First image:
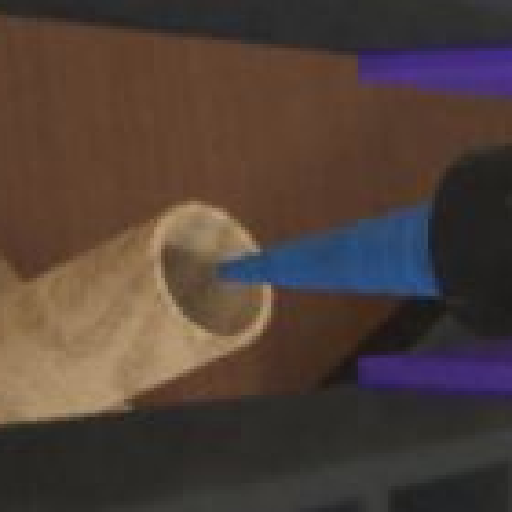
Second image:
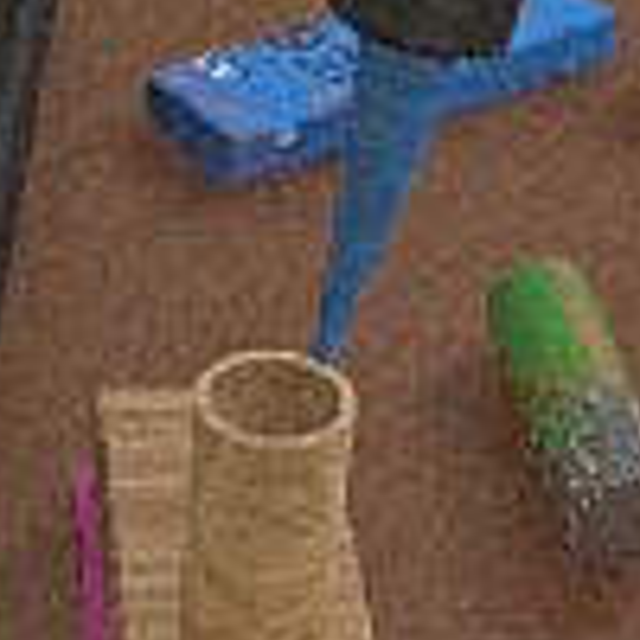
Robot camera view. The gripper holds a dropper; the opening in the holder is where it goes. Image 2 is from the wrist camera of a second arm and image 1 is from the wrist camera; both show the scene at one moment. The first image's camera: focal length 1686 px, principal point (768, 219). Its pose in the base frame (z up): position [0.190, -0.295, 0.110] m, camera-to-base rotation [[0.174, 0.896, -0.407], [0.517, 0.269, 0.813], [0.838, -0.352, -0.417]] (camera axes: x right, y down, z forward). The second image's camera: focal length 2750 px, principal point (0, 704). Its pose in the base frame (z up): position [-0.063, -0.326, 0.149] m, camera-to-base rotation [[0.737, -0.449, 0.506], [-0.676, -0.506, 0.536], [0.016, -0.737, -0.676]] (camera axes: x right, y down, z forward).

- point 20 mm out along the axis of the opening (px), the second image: (292, 229)
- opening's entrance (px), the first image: (213, 274)
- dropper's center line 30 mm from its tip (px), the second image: (403, 72)

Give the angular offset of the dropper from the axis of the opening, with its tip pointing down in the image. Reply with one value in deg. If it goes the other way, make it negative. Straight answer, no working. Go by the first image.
-13.9

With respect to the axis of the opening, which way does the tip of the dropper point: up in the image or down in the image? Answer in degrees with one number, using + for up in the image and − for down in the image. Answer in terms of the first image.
13.9
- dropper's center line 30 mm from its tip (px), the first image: (451, 248)
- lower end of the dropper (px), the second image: (320, 360)
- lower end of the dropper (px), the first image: (224, 271)
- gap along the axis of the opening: 5.3 mm

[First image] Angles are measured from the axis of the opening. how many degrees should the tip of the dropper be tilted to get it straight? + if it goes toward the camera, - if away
+7.9°
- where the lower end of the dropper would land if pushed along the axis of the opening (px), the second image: (315, 402)
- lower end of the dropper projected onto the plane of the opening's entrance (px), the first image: (189, 288)

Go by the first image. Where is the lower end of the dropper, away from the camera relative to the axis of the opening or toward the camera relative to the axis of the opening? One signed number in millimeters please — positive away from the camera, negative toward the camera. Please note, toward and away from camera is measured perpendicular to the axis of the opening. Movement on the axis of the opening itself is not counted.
-4.1

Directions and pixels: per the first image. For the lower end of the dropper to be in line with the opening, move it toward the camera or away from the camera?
away
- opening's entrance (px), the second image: (275, 397)
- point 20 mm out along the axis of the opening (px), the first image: (352, 207)
